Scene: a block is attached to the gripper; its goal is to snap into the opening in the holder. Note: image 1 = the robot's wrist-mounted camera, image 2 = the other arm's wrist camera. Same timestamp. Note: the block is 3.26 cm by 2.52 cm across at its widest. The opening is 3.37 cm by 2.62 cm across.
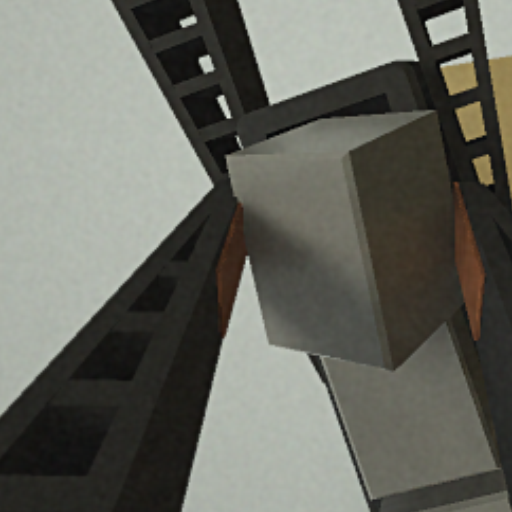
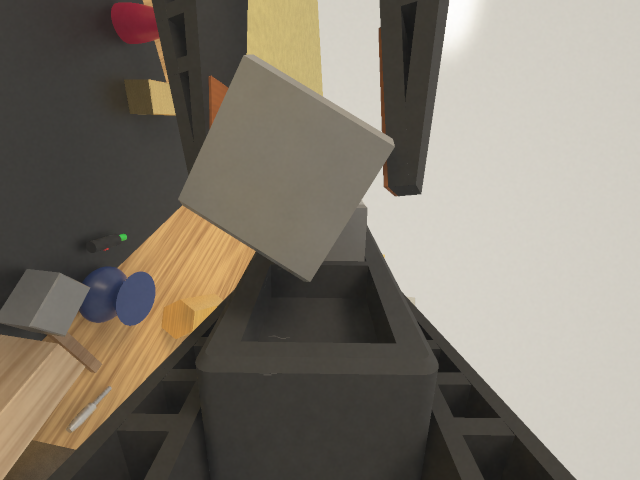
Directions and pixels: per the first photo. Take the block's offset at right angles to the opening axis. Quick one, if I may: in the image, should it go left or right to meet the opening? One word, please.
left
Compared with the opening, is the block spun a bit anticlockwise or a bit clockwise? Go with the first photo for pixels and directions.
clockwise
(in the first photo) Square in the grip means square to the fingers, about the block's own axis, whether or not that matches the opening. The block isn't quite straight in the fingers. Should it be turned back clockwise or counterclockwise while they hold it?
It should be turned back clockwise, 15 degrees.
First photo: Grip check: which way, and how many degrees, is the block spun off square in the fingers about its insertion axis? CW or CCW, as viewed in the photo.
CCW 15°
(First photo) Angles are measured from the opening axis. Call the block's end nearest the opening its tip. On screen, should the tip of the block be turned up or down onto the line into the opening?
down
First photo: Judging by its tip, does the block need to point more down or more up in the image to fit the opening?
down
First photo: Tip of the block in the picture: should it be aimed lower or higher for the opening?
lower
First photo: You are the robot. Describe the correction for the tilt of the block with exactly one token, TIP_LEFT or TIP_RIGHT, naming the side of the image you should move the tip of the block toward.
TIP_LEFT
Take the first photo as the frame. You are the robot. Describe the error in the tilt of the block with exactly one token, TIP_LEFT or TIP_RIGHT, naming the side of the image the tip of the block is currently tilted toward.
TIP_RIGHT
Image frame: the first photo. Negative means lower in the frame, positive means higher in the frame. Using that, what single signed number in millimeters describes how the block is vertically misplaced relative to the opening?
+1.4 mm
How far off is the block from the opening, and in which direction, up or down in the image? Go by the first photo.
1.4 mm up
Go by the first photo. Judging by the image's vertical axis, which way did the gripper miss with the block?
Up
